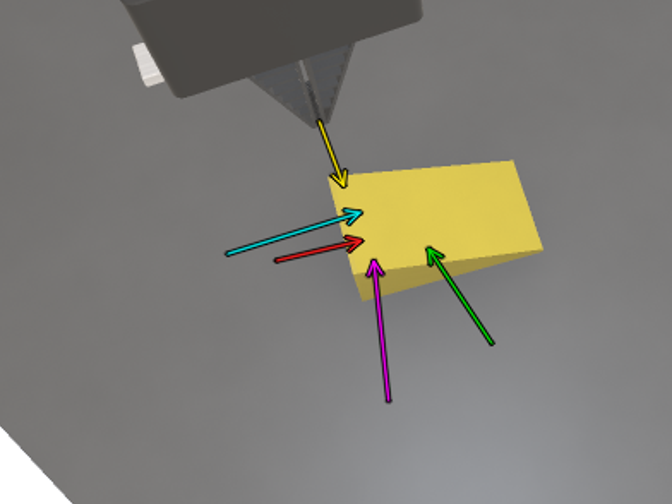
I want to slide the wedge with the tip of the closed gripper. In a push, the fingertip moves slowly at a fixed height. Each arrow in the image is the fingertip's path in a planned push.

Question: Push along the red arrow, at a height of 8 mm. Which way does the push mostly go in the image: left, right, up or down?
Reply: right

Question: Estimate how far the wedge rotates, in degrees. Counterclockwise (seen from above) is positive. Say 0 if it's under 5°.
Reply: 0
